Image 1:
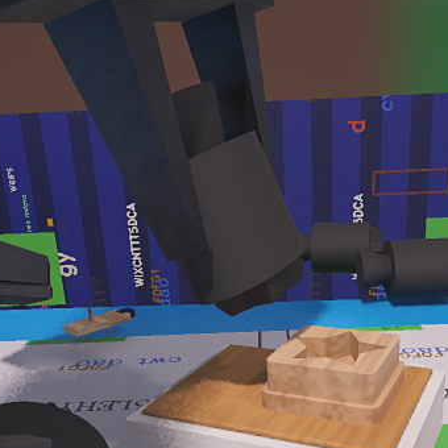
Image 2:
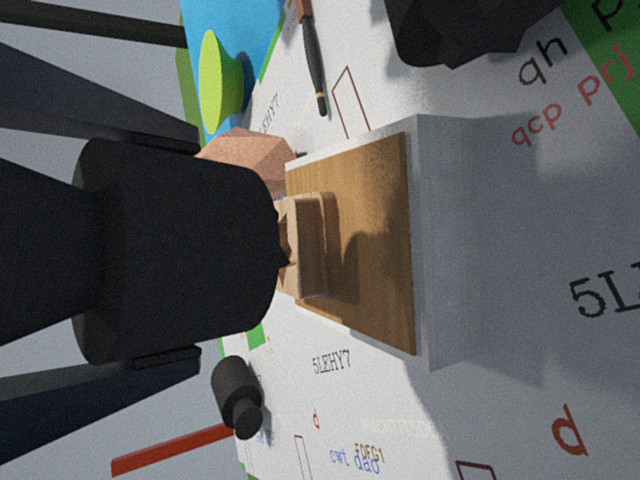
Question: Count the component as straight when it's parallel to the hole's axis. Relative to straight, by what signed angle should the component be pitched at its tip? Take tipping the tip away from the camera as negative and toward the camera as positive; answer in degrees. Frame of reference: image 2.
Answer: +22°
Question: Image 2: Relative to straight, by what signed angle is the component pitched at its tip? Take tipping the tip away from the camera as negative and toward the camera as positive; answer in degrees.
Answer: -22°
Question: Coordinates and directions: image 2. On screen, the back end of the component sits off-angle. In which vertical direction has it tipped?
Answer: Up
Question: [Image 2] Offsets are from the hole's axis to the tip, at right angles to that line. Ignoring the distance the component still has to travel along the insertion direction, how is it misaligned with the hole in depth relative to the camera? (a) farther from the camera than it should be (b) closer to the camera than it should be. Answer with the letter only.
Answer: b
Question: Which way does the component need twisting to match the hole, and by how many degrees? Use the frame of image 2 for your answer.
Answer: Clockwise, 2°
